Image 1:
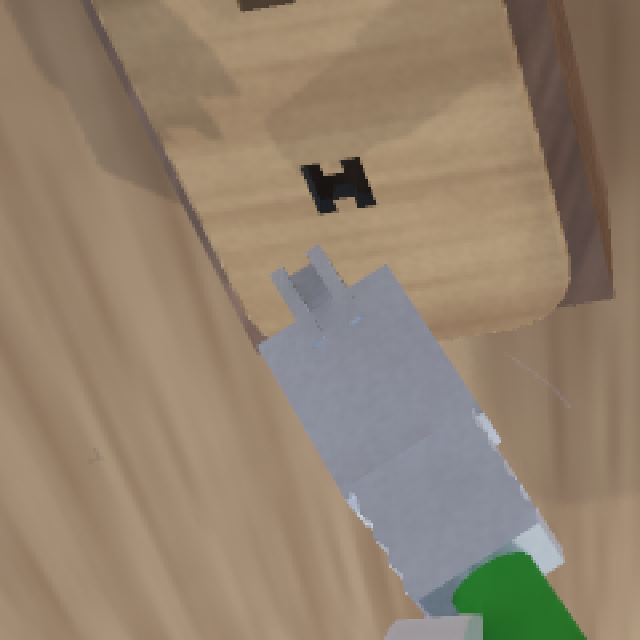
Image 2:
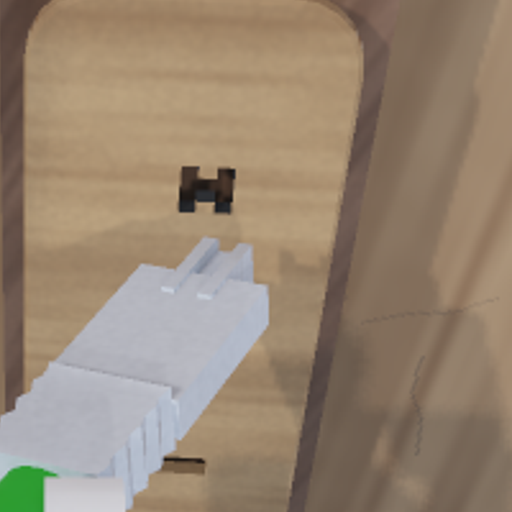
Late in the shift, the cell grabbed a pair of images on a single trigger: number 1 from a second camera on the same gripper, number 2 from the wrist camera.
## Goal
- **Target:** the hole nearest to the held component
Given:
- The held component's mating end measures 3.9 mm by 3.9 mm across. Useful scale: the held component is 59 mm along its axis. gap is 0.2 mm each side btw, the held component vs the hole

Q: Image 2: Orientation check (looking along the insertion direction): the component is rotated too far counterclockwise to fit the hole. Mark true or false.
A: True
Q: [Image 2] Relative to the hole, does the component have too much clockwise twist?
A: No.
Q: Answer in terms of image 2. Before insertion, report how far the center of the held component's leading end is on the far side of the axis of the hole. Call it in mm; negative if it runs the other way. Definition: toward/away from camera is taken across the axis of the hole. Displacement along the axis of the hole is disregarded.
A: 0.3
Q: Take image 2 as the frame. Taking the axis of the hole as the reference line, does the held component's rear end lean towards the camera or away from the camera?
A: Towards
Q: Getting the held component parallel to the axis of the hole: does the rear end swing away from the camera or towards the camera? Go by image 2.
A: Away
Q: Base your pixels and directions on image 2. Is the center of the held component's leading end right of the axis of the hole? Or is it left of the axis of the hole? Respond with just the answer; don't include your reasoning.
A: Right
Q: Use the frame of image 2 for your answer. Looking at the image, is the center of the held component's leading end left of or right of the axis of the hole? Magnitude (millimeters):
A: 1.9 mm right
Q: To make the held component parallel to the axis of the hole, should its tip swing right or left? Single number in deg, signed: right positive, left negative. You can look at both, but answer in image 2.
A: -24
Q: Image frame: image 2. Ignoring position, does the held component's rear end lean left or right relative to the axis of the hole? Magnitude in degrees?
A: 24 deg left
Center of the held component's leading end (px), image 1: (306, 277)
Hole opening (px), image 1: (338, 186)
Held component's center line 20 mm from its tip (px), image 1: (427, 474)
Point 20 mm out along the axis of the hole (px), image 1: (328, 393)
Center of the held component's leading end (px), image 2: (229, 262)
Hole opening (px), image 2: (206, 190)
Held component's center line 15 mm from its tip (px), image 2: (142, 369)
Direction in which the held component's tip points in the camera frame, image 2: [0.48, -0.63, 0.61]
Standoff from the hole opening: 9.0 mm
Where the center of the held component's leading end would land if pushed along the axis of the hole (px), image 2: (230, 193)
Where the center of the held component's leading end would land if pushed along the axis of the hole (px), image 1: (312, 189)
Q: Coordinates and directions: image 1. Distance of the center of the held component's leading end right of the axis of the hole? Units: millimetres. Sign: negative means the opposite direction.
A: -1.8
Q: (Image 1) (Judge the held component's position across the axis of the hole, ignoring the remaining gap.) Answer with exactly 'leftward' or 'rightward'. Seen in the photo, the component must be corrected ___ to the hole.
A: rightward
